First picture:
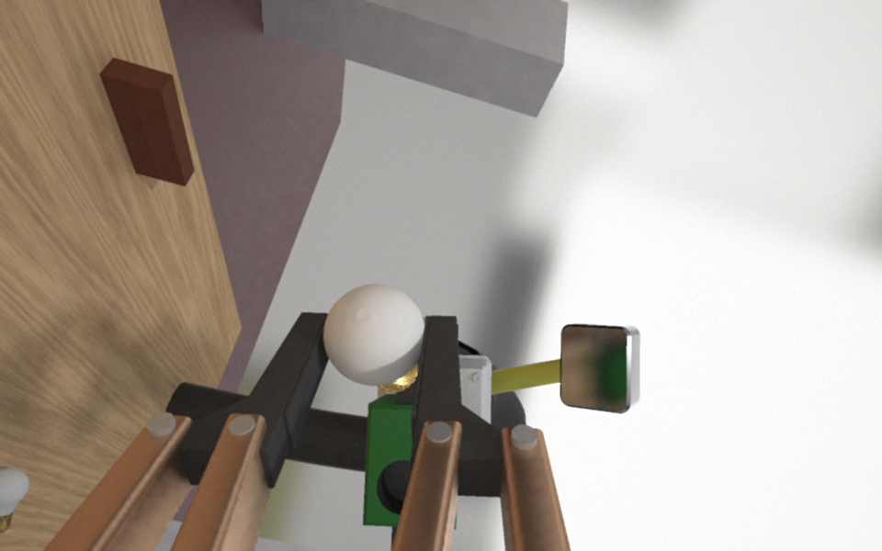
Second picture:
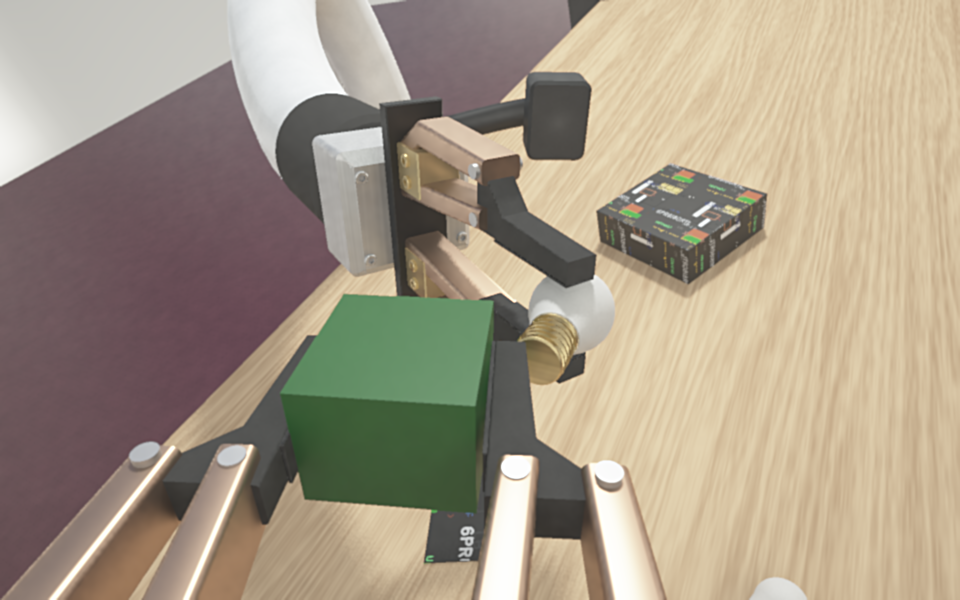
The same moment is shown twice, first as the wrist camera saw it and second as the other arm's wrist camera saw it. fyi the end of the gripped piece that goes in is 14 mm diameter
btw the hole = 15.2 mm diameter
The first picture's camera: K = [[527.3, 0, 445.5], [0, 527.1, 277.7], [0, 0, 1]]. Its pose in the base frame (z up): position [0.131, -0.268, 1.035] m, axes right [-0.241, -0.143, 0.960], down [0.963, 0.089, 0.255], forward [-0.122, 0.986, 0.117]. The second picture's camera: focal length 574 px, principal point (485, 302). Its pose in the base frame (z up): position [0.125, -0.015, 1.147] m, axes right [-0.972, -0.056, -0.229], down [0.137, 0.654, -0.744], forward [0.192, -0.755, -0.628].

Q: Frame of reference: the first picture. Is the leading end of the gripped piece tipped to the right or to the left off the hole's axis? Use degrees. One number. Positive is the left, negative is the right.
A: -2
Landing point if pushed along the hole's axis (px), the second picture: (535, 367)
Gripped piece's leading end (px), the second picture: (535, 362)
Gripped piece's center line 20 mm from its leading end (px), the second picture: (561, 325)
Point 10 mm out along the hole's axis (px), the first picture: (398, 496)
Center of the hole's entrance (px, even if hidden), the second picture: (398, 349)
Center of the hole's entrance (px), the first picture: (402, 487)
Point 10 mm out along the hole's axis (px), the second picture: (407, 327)
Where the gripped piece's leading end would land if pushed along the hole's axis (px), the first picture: (396, 370)

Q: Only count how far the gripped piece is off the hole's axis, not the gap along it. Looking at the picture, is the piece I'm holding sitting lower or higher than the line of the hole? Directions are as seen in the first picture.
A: higher

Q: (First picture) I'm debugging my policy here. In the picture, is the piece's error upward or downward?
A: Upward
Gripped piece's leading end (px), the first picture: (395, 370)

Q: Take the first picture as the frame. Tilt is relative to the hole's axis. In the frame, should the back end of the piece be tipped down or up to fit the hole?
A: down

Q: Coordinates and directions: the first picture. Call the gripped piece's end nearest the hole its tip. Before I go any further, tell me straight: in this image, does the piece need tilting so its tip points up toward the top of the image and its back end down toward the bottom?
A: Yes
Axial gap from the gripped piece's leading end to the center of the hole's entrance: 2.2 mm
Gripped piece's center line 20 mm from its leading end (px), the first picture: (382, 347)

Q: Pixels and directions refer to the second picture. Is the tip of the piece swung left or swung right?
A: It's swung left.

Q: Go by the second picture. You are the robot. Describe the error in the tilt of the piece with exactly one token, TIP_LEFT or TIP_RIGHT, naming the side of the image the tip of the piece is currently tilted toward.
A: TIP_LEFT
